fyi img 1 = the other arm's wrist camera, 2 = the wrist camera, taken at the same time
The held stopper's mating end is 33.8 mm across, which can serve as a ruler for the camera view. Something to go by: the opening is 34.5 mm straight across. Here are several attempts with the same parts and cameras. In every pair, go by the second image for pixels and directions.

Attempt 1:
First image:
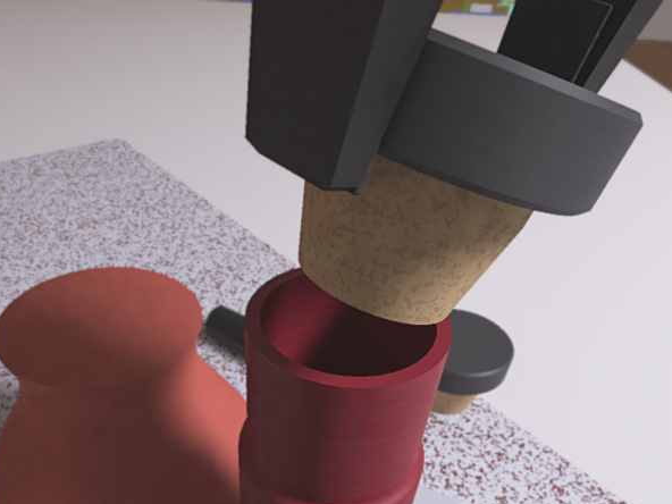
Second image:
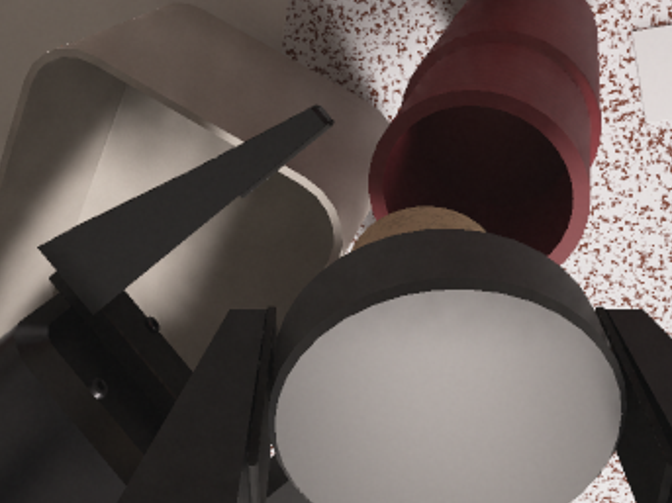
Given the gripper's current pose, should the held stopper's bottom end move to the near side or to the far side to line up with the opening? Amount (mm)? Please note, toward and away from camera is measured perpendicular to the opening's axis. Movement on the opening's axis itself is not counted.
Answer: 9.8 mm to the near side
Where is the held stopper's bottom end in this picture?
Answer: (422,271)
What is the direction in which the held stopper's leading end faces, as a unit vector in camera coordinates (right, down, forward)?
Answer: [0.00, -0.42, 0.91]
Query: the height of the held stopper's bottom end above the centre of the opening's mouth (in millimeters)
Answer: 15.0

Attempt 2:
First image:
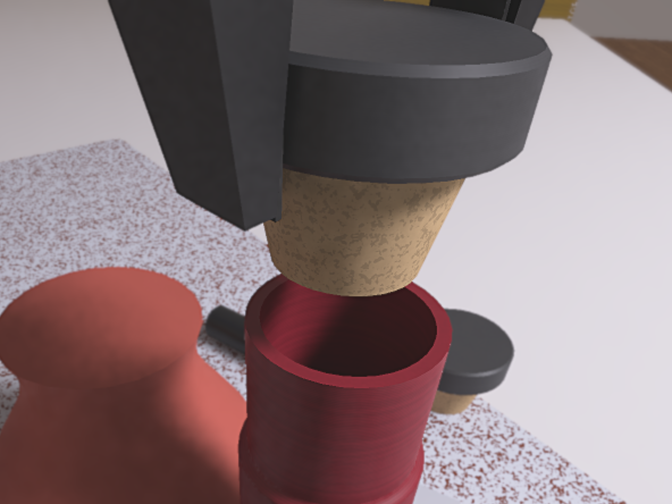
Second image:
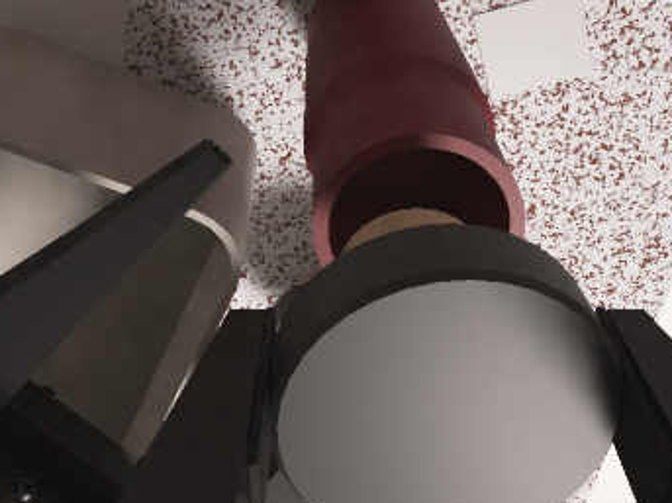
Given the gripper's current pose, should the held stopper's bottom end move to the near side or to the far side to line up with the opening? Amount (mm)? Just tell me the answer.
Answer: 0.8 mm to the far side
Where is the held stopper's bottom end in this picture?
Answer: (411,275)
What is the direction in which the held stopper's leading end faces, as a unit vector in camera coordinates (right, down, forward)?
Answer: [-0.07, -0.38, 0.92]
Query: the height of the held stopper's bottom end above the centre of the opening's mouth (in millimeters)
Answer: 14.6
